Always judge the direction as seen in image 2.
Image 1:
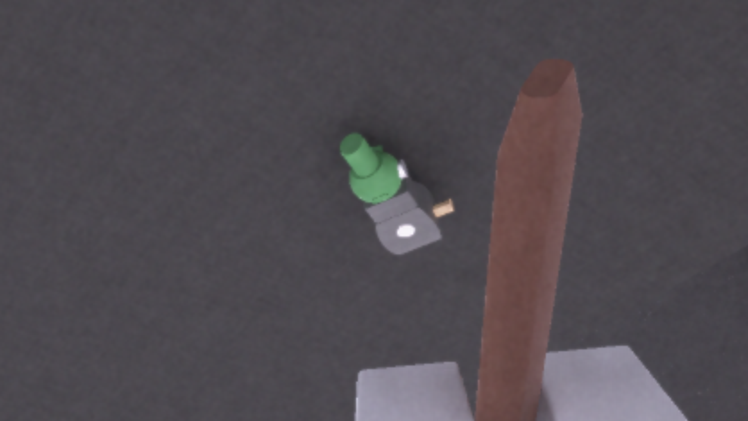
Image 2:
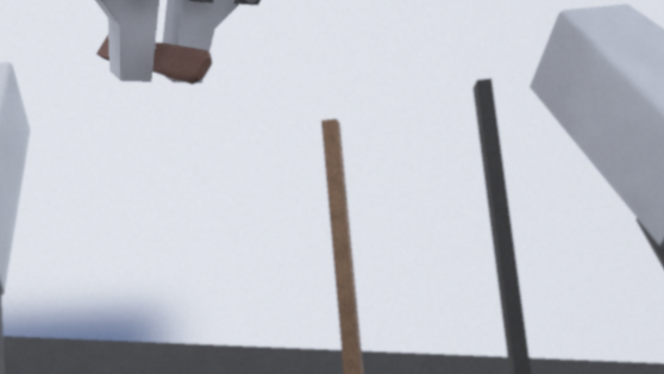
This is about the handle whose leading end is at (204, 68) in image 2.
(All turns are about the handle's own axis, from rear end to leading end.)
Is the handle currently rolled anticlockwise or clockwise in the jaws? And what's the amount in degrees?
29 degrees clockwise
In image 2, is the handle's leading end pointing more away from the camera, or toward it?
toward
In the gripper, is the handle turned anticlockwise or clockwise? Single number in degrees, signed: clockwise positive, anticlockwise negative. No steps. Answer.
+29
